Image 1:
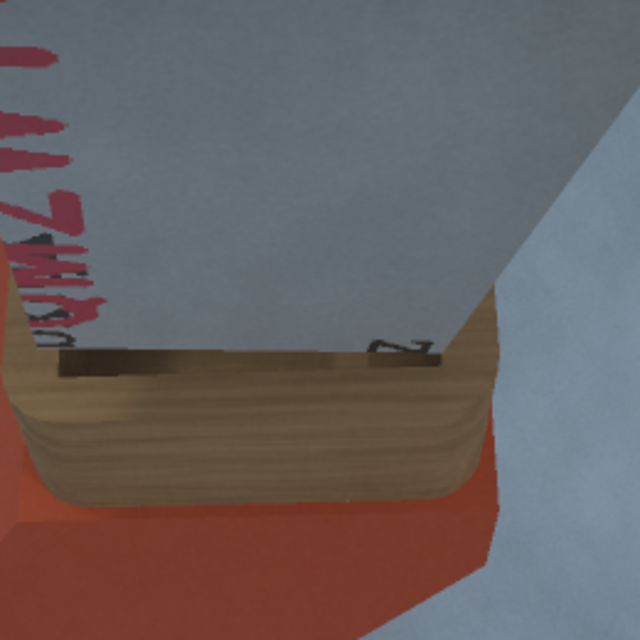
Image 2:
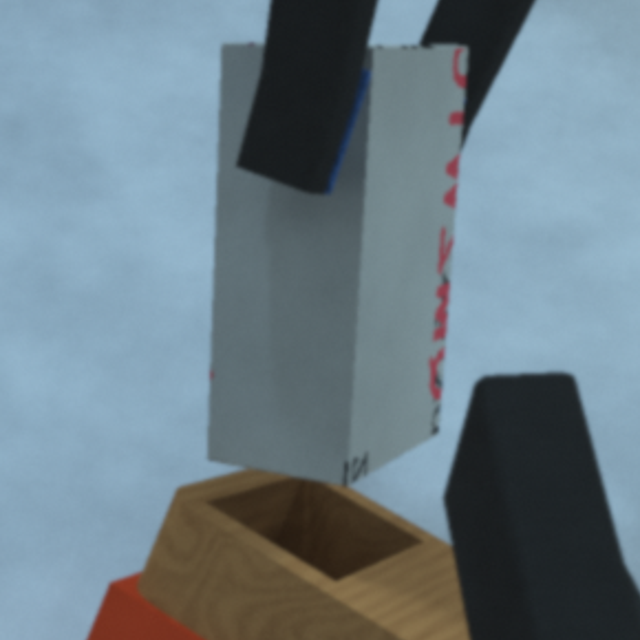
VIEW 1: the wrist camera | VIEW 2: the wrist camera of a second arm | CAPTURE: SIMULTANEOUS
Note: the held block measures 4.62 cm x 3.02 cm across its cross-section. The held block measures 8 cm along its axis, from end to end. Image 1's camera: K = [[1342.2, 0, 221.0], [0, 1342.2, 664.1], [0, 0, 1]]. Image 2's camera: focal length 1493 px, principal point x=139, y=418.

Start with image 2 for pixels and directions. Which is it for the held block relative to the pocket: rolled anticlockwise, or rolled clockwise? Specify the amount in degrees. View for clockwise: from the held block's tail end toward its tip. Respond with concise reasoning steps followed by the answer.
Across its tip, its midline runs from x=263, y=436 to x=393, y=459
Matched to the pocket, that would run from x=263, y=436 to x=393, y=460
So it's rolled about 0°
Answer: 0°

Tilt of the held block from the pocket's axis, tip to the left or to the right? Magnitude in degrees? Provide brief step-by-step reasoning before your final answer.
Tip at x=326, y=447
50 mm back along its center line: x=340, y=202
If it were straight, that would be at x=427, y=222
The difference has a component of 87.7 px to the left
At about 5.14 px/mm, that's 87.7 / 5.14 = 17.1 mm
Its tail end leans asin(17.1 / 50) = 20° that way, so its tip points to the right
Answer: Right, 20°

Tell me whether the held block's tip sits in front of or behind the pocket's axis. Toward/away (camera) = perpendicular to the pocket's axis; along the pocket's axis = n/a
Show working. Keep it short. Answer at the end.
Image 2: tip at x=326, y=447, pocket at x=319, y=522
Image 1: tip at x=241, y=221, pocket at x=248, y=267
Let g be the gap along the axis, d the offset away from image 2's camera, and s the offset to the right in image 2
s ≈ -4.9 mm
In image 2 it looks 14.6 mm out along the axis: 0.95 g + 0.33 d = 14.6
In image 1 it looks -0.4 mm across the axis (right is positive): -0.97 d - 0.25 s = -0.4
Solving: g = 14.8 mm, d = 1.7 mm
Answer: Behind

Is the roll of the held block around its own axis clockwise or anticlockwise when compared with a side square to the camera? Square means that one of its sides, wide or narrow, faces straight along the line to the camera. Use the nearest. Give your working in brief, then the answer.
Across its tip, its midline runs from x=263, y=436 to x=393, y=459
Square to the camera, that would run from x=255, y=443 to x=399, y=452
So it's rolled about 25° clockwise
Answer: Clockwise

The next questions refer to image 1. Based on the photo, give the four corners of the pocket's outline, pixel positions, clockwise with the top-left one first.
x=71, y=177, x=430, y=162, x=441, y=366, x=57, y=377

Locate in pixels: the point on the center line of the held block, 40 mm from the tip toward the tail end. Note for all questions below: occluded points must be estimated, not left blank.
x=268, y=43

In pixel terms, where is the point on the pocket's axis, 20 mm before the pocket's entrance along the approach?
x=238, y=153

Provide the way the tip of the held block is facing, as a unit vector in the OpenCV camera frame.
[-0.04, 0.05, 1.00]

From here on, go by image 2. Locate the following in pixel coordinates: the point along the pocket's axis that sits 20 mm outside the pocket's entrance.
x=358, y=437

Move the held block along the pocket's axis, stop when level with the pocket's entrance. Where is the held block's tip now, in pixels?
x=298, y=510

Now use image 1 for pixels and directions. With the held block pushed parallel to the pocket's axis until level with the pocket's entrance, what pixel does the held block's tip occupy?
x=248, y=301

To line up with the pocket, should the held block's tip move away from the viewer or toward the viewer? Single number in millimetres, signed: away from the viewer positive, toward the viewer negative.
5.2

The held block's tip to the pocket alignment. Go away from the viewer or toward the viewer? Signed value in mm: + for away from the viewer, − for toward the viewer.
5.2
